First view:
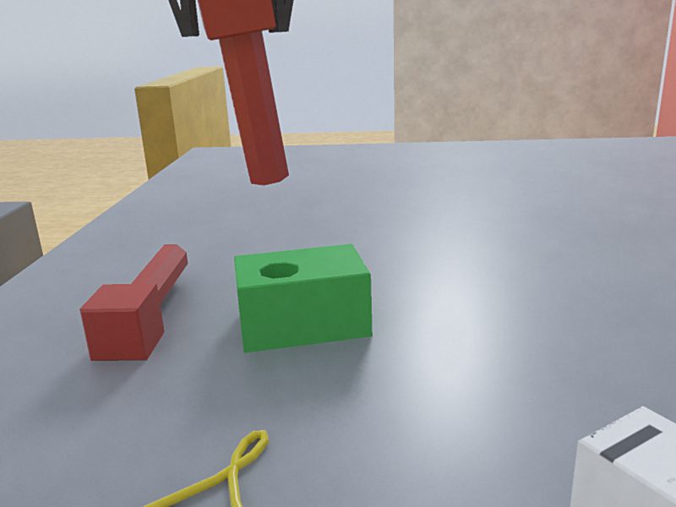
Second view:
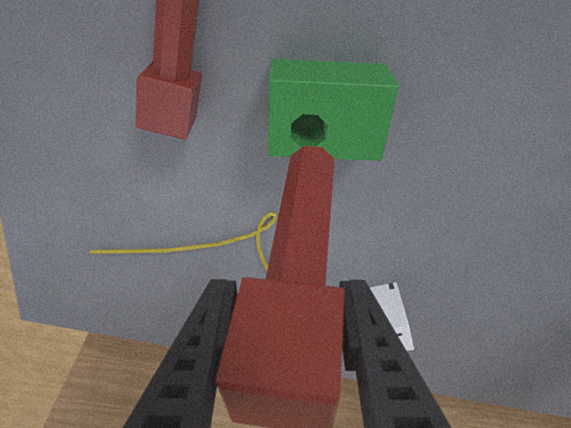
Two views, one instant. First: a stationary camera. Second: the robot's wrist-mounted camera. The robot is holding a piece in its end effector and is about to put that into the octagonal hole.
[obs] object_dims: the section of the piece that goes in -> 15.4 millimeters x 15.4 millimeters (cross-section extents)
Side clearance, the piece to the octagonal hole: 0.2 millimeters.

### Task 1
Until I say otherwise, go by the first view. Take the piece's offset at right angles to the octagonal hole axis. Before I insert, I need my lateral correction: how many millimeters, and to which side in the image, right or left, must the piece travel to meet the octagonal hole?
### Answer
1.1 mm, right

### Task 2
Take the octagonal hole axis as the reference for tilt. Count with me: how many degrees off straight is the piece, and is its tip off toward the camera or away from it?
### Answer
8 degrees, away from the camera.

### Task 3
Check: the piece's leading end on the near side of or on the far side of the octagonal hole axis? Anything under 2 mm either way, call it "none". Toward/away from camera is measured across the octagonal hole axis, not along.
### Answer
Far side

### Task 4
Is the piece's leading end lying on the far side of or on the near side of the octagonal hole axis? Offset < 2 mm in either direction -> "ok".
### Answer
Far side

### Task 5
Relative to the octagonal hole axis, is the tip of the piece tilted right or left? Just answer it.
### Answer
Right

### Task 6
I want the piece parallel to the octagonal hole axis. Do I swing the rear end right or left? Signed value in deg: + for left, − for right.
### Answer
-6
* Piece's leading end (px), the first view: (269, 176)
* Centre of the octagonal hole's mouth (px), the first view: (279, 270)
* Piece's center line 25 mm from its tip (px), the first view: (256, 116)
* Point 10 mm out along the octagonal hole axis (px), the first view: (277, 247)
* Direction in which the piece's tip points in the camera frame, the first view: [0.13, 0.85, 0.51]
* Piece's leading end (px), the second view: (312, 164)
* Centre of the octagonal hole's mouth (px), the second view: (308, 131)
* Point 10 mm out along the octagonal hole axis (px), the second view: (309, 142)
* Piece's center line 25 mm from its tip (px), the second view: (305, 214)
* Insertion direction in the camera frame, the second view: [0.01, -0.62, 0.78]
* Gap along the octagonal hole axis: 38.1 mm
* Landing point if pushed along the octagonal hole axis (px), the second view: (308, 118)
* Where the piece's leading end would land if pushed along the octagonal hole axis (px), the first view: (276, 264)

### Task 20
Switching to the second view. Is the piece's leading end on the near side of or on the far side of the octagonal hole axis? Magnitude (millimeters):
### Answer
6.2 mm to the near side

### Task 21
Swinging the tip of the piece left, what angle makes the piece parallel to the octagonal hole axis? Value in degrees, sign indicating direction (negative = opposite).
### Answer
8

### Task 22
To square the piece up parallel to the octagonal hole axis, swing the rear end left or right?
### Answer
Right
